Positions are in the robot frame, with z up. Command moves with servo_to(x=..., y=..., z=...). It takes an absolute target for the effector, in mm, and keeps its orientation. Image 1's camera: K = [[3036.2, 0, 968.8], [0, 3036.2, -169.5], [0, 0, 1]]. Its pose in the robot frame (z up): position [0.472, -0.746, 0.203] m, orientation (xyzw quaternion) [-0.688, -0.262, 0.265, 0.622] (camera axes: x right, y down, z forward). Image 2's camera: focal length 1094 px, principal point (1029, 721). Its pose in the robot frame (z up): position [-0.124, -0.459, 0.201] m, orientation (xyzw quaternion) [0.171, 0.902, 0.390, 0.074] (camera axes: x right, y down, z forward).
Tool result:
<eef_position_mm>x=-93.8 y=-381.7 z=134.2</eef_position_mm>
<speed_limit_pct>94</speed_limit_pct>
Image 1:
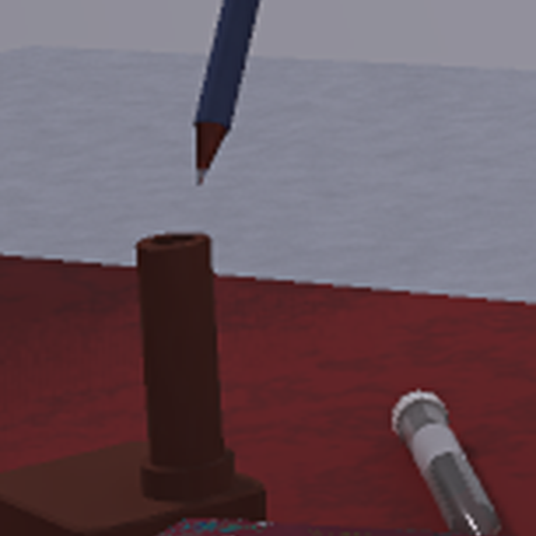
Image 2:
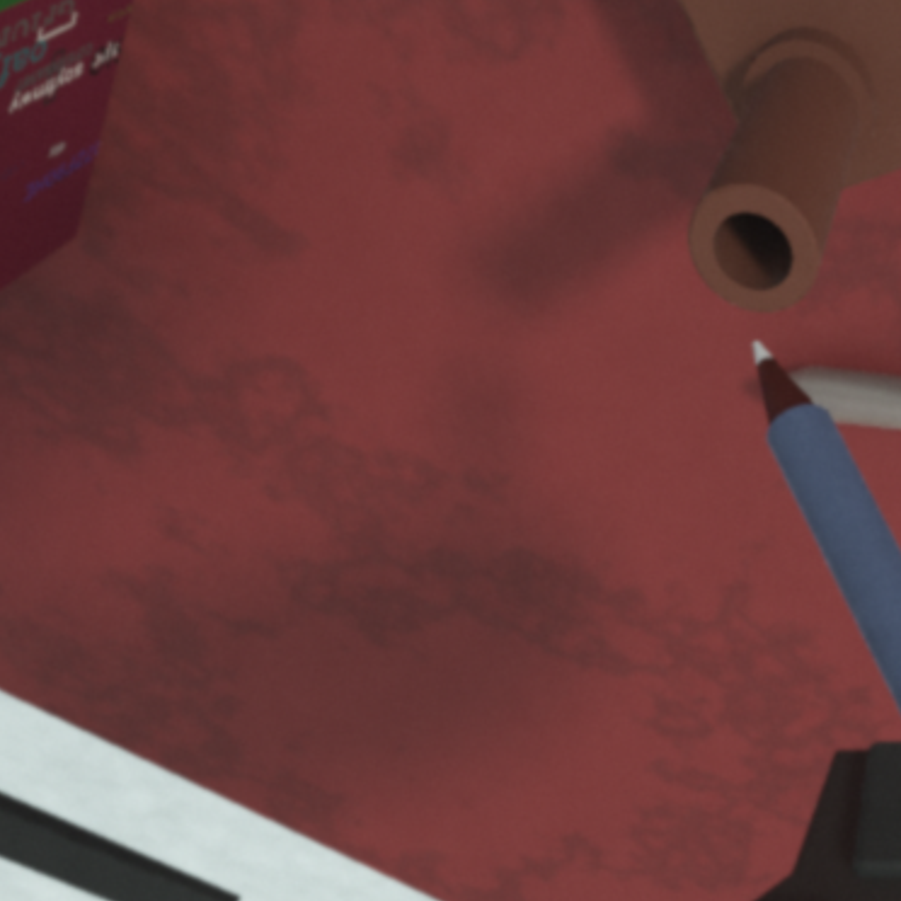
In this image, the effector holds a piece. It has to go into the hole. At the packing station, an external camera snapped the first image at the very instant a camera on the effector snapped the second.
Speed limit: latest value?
94%

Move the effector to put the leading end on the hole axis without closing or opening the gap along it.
servo_to(x=-95.0, y=-387.5, z=134.2)

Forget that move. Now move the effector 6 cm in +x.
servo_to(x=-33.8, y=-381.7, z=134.2)
